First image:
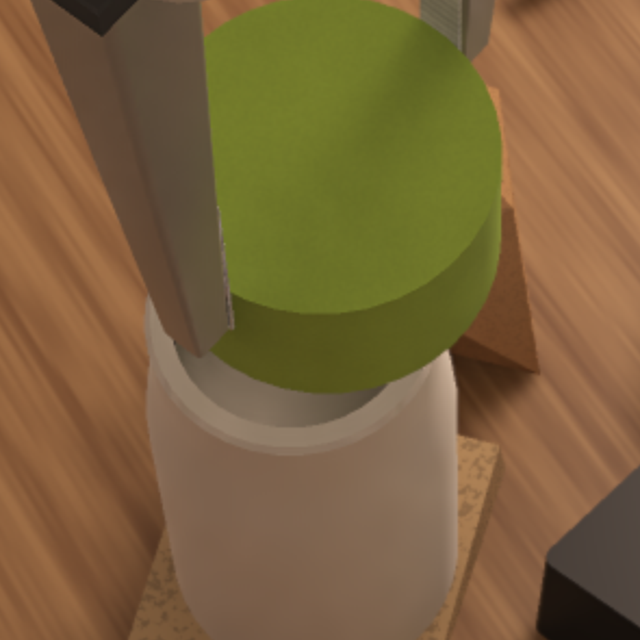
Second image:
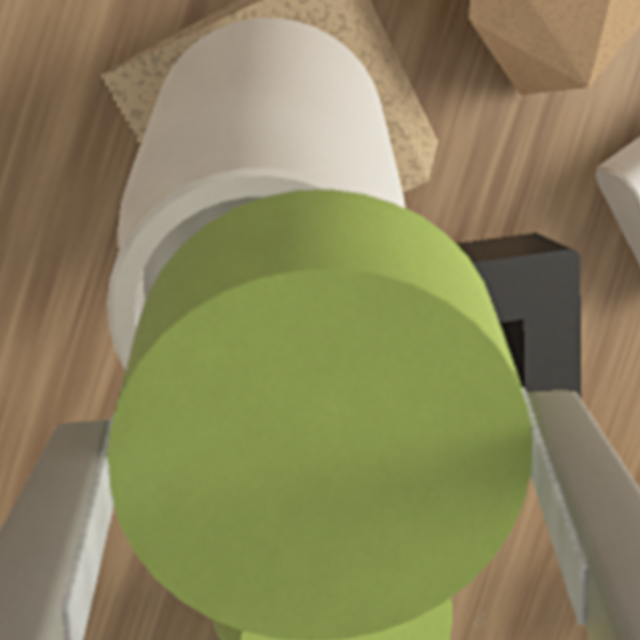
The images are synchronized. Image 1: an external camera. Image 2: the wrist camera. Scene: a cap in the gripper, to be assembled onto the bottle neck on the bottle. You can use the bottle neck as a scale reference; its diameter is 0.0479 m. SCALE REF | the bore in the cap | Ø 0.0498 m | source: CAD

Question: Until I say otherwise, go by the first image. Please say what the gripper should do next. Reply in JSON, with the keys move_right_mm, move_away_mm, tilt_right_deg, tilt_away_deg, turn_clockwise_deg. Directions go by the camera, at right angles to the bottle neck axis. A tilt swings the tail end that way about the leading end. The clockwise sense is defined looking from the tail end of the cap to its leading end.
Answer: {"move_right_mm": -6.9, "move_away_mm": -5.7, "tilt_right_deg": 0, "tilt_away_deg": 0, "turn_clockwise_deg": 0}
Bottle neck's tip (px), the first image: (292, 314)
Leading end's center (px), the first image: (329, 236)
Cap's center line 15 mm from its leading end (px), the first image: (326, 194)
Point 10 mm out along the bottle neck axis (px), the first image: (289, 288)
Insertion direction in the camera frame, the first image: [0.06, 0.47, 0.88]
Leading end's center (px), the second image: (319, 359)
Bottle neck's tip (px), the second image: (260, 312)
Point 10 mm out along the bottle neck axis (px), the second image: (259, 340)
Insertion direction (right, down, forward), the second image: [-0.11, -0.32, 0.94]
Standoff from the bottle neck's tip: 15.5 mm
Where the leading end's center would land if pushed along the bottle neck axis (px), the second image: (317, 315)
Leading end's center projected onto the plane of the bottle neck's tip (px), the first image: (332, 279)
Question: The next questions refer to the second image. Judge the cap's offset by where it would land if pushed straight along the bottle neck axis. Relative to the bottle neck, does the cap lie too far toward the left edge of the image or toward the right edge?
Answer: It lies too far toward the right edge.
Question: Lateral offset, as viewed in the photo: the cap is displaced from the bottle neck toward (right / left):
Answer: Right
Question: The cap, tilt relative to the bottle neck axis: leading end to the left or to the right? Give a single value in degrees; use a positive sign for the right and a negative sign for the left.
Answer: 0
